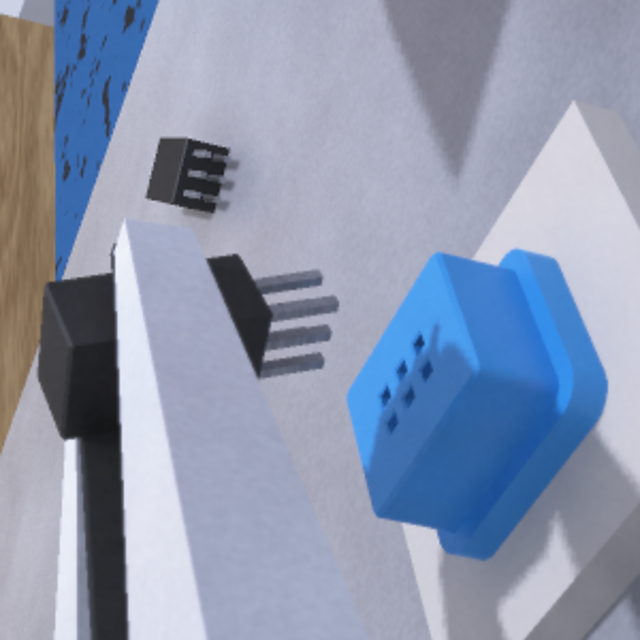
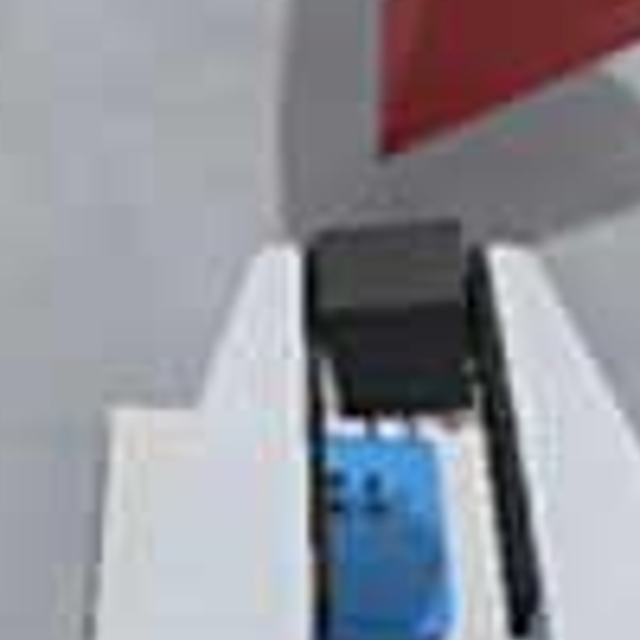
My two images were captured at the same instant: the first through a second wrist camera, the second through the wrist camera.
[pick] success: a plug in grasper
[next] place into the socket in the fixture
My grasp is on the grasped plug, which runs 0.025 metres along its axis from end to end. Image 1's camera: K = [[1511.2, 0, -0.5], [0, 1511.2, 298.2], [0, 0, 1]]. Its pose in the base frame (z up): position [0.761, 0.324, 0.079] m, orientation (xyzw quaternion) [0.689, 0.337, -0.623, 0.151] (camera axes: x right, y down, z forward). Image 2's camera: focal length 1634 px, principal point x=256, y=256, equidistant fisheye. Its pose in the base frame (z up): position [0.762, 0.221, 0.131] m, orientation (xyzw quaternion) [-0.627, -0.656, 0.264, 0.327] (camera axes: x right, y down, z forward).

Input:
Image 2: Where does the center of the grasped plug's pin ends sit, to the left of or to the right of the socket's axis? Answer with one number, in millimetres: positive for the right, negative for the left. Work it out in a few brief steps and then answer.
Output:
Leading end at x=410, y=417, socket at x=338, y=492
Gap along the axis ≈ 10.7 mm
Pushed straight in, it lands at x=392, y=494
Its miss has a component of 53.3 px to the right
Scale that way ≈ 10.54 px/mm
Offset = 53.3 / 10.54 = 5.1 mm
=> 5.1
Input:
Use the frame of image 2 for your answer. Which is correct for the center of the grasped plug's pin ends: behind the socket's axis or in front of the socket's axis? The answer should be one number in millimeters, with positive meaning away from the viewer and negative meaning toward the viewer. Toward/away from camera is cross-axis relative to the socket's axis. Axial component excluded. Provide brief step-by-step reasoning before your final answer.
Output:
Image 2: leading end at x=410, y=417, socket at x=338, y=492
Image 1: leading end at x=320, y=319, socket at x=404, y=383
Let g be the gap along the axis, d the offset away from image 2's camera, and s the offset to the right in image 2
s ≈ 5.1 mm
In image 2 it looks 7.9 mm out along the axis: 0.67 g + 0.74 d - 0.02 s = 7.9
In image 1 it looks -4.1 mm across the axis (down is positive): -0.78 d - 0.62 s = -4.1
Solving: g = 10.6 mm, d = 1.2 mm
=> 1.2
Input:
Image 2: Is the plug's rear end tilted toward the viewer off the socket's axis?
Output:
Yes
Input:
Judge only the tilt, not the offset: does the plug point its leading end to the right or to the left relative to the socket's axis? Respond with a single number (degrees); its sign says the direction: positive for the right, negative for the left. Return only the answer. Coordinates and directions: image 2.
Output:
10
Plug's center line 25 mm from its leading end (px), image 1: x=53, y=362
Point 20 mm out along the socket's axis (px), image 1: x=202, y=339
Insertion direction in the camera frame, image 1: [0.96, 0.21, 0.18]
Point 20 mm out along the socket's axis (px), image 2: x=369, y=339
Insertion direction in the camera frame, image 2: [-0.10, 0.76, 0.65]
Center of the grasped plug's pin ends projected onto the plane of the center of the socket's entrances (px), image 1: x=429, y=343
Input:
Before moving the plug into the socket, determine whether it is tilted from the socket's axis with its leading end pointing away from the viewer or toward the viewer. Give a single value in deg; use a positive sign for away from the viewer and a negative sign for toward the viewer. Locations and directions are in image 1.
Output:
3
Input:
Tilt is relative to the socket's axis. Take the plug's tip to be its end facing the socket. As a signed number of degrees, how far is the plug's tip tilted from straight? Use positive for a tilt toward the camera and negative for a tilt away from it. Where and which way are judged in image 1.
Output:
-3°
